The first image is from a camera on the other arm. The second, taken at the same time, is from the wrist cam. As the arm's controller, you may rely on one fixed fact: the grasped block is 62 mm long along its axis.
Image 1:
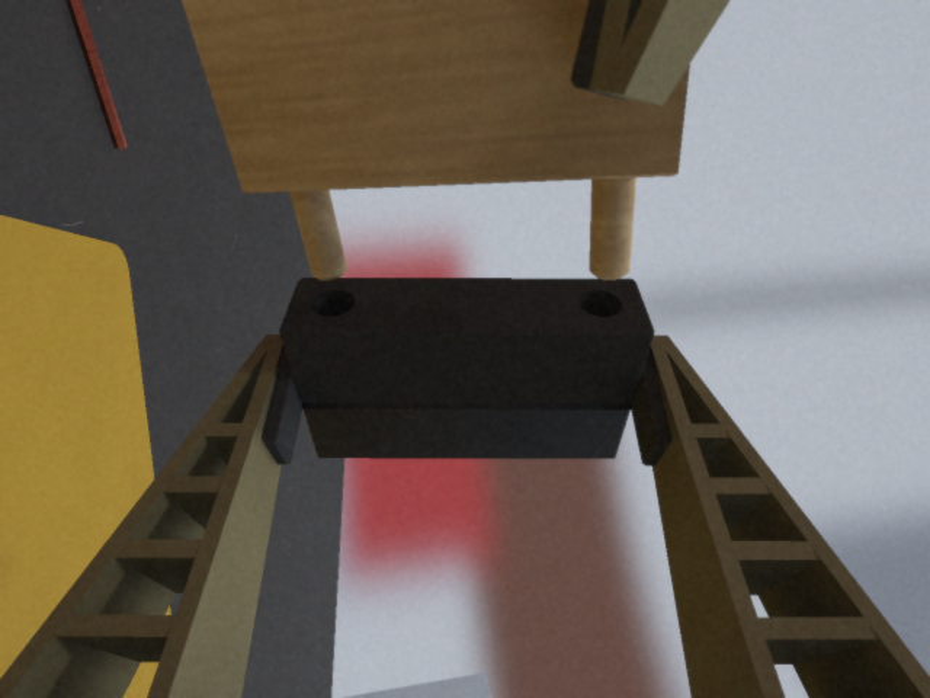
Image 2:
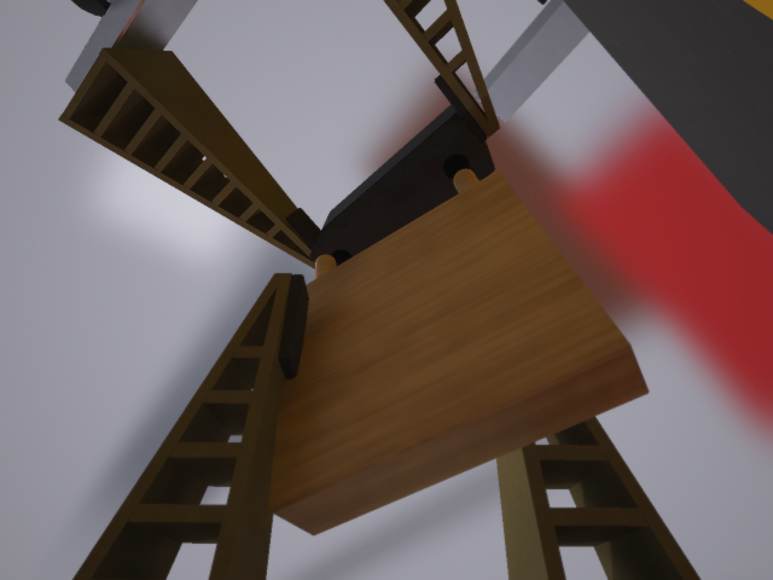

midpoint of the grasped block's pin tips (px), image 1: (462, 274)
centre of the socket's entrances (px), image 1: (466, 302)
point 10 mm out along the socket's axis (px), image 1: (466, 242)
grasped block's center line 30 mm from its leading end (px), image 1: (433, 14)
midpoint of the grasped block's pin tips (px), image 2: (391, 221)
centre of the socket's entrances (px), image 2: (395, 216)
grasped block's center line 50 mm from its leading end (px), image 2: (430, 384)
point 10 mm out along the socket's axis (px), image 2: (392, 235)
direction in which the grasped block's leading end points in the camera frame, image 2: [-0.11, -0.60, 0.79]
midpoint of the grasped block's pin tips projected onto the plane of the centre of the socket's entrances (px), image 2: (393, 211)
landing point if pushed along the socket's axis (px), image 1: (462, 308)
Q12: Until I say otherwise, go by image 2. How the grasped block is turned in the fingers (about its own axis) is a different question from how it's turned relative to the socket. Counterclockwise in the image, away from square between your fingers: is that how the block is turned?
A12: Yes
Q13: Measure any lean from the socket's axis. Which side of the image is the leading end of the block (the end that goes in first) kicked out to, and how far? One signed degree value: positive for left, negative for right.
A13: 11.6°
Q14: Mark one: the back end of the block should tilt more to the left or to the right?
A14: left
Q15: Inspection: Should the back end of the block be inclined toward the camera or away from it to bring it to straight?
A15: The back end should be inclined 2.1° toward the camera.
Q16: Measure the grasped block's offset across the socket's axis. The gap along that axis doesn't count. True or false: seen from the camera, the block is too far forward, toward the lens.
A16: True
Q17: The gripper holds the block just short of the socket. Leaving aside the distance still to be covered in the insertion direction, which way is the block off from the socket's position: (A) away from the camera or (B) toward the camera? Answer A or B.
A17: B
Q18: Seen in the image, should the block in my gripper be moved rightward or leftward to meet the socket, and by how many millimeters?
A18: Rightward, 0.6 mm
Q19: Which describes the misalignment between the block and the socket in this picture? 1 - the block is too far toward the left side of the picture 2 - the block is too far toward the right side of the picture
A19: 1
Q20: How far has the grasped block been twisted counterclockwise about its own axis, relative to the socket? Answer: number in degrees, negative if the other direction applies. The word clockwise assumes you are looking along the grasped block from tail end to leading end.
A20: -10.7
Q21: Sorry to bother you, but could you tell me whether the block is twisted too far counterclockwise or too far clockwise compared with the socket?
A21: Clockwise
